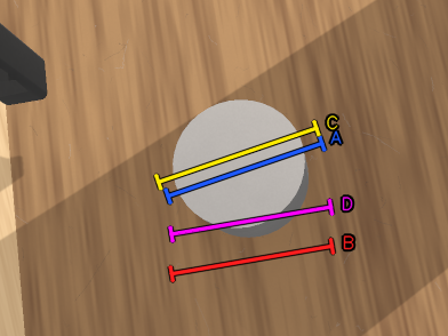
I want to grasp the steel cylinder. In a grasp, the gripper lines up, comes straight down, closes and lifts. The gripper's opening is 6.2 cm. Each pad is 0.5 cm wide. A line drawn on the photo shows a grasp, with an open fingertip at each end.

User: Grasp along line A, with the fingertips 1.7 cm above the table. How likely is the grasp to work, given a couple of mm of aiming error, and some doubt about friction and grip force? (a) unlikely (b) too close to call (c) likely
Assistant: c
